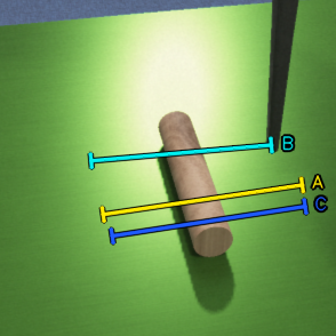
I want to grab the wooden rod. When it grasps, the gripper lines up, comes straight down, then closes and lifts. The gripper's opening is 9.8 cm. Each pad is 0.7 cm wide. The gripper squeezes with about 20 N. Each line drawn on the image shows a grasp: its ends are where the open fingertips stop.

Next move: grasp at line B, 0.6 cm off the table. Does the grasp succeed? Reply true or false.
true
